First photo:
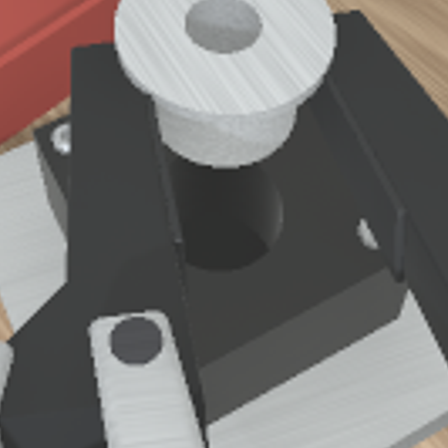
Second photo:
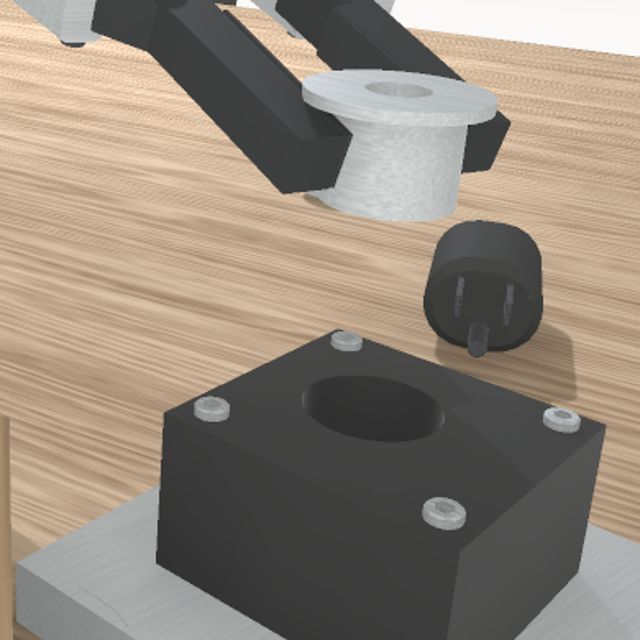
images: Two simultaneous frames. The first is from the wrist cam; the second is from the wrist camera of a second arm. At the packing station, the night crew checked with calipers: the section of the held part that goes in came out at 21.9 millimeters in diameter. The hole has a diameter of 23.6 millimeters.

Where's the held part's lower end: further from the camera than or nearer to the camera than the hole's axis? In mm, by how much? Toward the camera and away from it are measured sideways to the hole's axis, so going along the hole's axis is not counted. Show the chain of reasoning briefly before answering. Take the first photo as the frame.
The first photo: lower end at [220, 102], hole at [215, 206]
The second photo: lower end at [385, 198], hole at [372, 406]
Let g be the gap along the axis, d the offset away from the first photo's camera, and s the offset to the right in the first photo
s ≈ 0.5 mm
In the first photo it looks 14.8 mm out along the axis: 0.48 g + 0.88 d = 14.8
In the second photo it looks 32.7 mm out along the axis: 0.9 g - 0.39 d - 0.22 s = 32.7
Solving: g = 35.4 mm, d = -2.5 mm
Answer: 2.5 mm nearer

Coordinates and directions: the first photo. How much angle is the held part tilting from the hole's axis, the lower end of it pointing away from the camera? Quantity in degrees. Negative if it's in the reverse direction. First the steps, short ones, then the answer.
If it were straight, the held part would be seen about 35° from end-on
It's seen about 36° from end-on
Its tail end leans 36 - 35 = 1° further from the camera, so its lower end points nearer to the camera
Answer: -1

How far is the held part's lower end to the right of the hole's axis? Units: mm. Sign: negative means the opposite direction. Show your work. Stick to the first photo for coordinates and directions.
Lower end at [220, 102], hole at [215, 206]
Gap along the axis ≈ 35.5 mm
Pushed straight in, it lands at [218, 220]
Its miss has a component of 3.1 px to the right
Scale that way ≈ 5.71 px/mm
Offset = 3.1 / 5.71 = 0.5 mm
Answer: 0.5
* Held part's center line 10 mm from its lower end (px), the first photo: [221, 59]
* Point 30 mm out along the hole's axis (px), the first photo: [216, 108]
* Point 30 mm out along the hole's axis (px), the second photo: [392, 236]
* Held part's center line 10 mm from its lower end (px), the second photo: [393, 137]
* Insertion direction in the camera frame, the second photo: [-0.05, 0.95, 0.31]
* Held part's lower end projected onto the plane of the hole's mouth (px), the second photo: [362, 399]
